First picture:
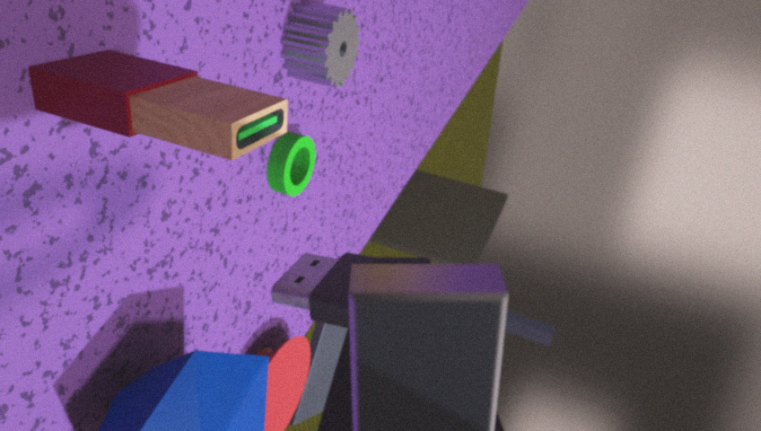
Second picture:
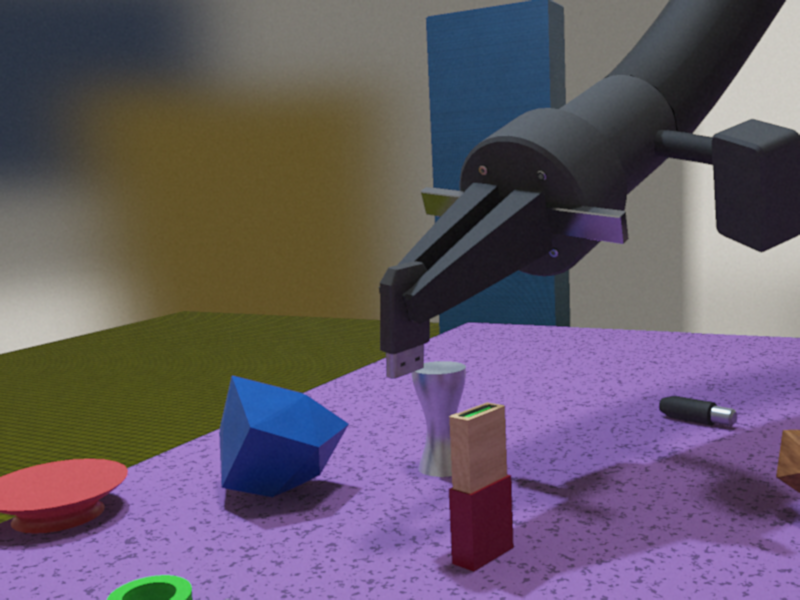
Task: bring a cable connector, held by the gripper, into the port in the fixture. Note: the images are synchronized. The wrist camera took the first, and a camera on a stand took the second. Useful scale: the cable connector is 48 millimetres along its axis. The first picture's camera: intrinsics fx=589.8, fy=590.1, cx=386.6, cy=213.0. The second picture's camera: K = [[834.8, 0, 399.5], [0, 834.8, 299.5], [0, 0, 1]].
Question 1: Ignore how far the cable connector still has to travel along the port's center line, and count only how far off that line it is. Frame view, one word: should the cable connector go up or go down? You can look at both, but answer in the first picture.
up

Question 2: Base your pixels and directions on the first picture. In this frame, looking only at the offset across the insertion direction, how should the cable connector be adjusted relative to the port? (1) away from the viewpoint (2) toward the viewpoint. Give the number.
2

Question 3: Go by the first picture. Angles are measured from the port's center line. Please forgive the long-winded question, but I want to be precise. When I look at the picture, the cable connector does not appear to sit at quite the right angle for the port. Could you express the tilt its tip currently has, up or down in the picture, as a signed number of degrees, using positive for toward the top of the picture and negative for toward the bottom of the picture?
-7°

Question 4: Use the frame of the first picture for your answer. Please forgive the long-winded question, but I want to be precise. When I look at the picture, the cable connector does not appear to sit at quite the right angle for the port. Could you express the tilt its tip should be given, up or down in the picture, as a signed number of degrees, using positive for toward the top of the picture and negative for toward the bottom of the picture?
+7°

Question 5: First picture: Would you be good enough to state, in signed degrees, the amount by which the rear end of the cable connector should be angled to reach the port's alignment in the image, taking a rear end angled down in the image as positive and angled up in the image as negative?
+7°
